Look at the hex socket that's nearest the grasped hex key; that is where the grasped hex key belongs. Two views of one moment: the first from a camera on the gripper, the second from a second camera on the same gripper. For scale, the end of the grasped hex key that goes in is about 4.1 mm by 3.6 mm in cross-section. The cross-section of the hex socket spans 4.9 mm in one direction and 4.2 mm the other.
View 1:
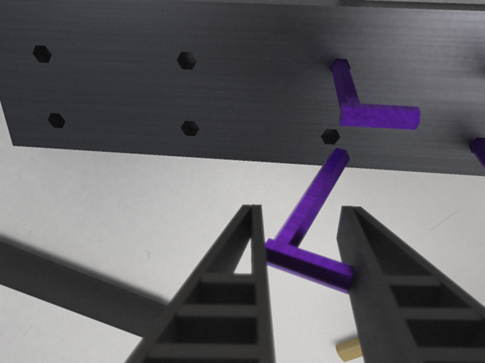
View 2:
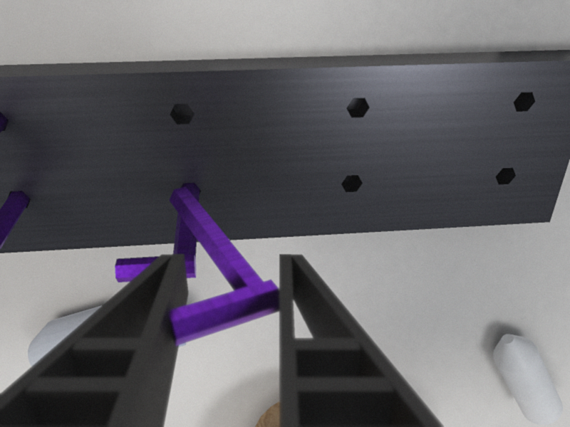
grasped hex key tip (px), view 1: (340,155)
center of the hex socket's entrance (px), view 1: (330,136)
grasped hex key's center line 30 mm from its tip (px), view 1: (282,247)
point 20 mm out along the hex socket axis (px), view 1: (336,178)
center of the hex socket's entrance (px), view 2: (182,114)
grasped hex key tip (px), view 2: (180,197)
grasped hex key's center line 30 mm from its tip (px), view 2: (253,292)
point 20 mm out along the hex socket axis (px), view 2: (175,157)
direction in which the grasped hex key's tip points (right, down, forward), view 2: [-0.45, -0.42, 0.79]
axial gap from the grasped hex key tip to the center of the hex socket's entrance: 22.1 mm
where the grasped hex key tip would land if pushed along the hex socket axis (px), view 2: (186,144)
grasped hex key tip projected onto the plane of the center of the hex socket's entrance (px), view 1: (332,112)
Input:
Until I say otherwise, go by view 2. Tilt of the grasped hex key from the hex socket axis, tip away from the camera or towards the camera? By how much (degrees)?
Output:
away, 7°
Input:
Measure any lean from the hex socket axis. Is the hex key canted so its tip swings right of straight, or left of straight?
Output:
Left
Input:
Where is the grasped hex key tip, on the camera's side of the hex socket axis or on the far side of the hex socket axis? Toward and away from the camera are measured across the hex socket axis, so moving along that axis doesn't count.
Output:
far side
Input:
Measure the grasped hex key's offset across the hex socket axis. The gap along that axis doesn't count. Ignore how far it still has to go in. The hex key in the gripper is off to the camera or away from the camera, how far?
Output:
Away from the camera, 6.3 mm.
